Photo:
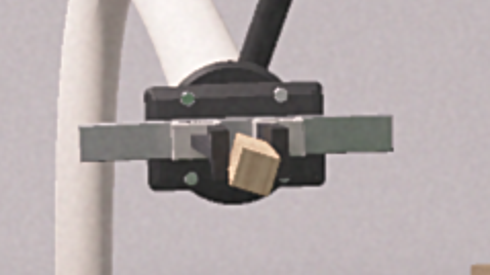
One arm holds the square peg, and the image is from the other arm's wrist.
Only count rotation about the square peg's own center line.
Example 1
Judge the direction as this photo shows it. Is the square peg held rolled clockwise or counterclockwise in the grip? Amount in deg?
Clockwise, 19°

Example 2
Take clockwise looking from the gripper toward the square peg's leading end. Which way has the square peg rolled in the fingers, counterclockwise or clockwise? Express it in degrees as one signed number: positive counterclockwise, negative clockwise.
19

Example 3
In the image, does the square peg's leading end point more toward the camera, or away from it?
Toward

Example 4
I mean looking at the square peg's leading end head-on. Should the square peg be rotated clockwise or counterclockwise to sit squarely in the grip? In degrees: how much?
Counterclockwise, 19°
